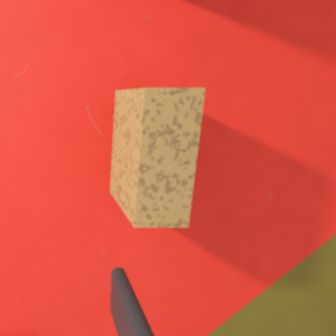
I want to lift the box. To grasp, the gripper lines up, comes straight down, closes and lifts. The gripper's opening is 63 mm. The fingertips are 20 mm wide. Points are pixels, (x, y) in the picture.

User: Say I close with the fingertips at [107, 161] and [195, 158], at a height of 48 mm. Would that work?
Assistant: Yes.
